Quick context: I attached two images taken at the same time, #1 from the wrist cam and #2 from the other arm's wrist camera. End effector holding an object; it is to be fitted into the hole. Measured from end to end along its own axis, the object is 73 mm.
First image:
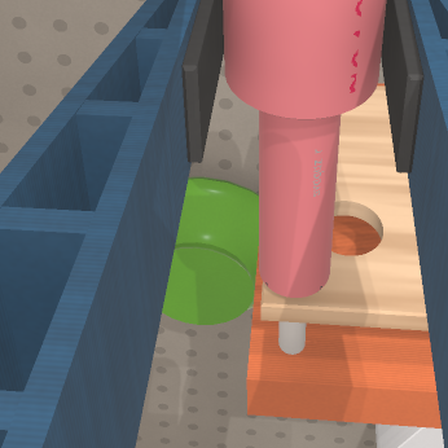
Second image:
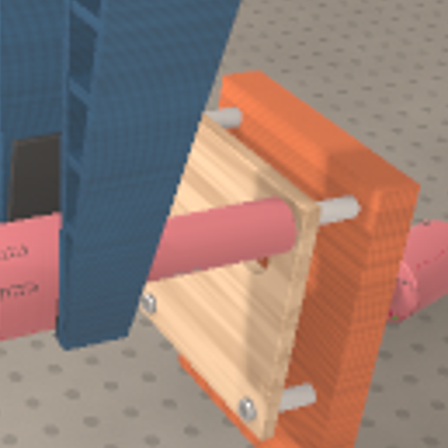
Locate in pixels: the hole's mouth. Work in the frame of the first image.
(347, 227)
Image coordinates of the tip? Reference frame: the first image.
(294, 267)
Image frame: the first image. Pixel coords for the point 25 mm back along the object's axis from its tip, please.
(298, 159)
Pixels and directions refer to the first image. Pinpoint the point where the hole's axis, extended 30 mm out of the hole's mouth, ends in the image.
(357, 102)
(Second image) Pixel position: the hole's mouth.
(252, 245)
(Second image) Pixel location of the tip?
(278, 224)
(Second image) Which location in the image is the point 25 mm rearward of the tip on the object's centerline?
(179, 245)
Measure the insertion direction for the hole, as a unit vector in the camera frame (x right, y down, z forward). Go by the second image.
[0.92, -0.16, 0.36]
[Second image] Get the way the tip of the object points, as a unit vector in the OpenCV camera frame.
[0.92, -0.16, 0.35]
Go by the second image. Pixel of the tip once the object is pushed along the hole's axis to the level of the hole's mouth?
(286, 223)
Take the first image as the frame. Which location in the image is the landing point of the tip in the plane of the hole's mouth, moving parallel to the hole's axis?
(294, 275)
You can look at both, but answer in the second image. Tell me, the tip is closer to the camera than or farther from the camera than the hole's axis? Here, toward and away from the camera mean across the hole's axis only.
closer
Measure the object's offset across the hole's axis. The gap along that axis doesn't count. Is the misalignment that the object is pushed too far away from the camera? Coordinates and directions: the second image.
No
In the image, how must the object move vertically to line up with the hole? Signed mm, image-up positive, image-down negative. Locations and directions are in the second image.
-3.3 mm
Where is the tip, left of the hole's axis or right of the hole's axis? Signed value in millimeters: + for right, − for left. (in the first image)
-9.3
